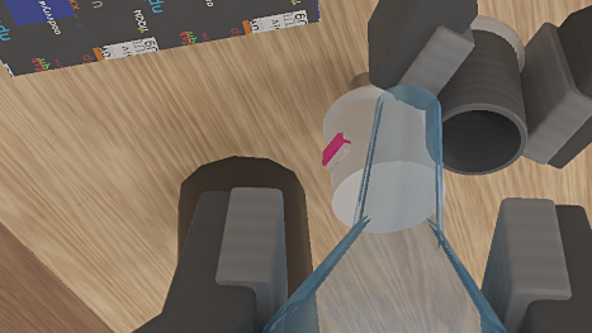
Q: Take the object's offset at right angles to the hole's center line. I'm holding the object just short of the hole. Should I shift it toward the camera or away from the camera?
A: I should shift it away from the camera.
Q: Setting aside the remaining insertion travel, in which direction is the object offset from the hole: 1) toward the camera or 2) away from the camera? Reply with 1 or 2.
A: 1
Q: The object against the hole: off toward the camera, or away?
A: toward the camera
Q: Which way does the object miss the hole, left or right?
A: left
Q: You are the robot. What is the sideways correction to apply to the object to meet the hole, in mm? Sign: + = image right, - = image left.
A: +12.1 mm
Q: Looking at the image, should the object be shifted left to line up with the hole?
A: No
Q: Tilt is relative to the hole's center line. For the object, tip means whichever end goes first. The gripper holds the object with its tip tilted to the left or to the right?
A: The tip is tilted to the right.
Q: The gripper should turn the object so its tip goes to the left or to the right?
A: So the tip goes to the left.
